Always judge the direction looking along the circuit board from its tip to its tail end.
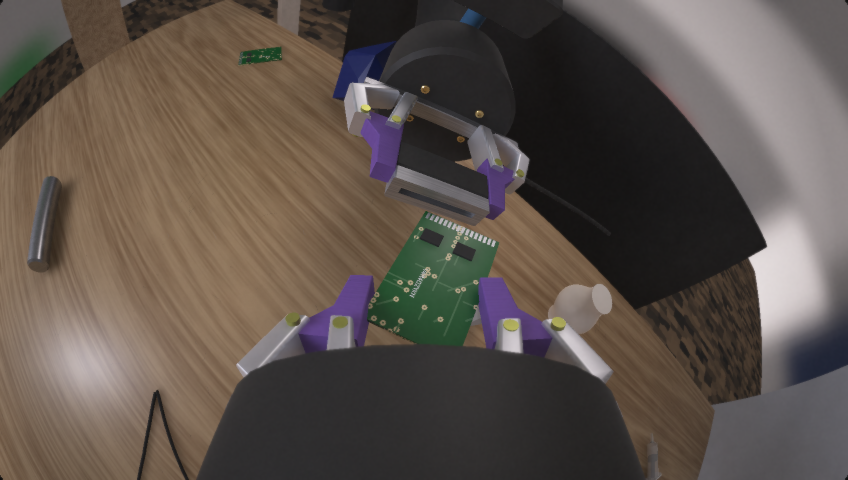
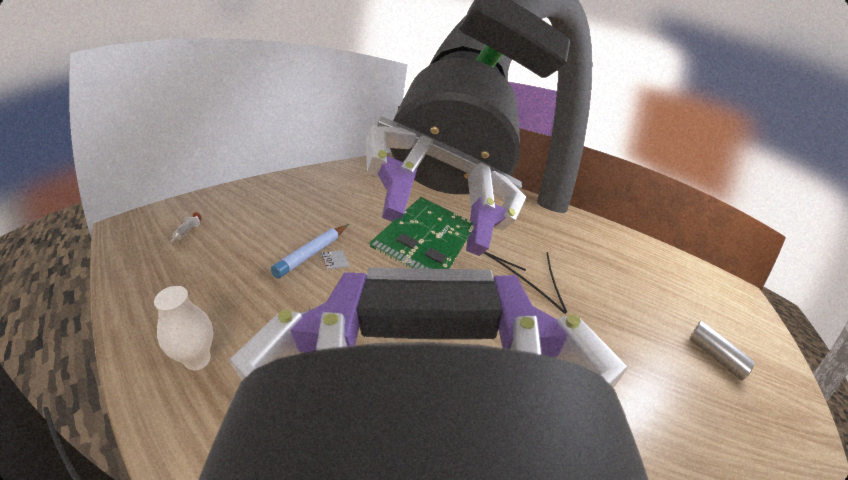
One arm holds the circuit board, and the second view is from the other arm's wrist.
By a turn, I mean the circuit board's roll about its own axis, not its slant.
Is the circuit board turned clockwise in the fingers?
no
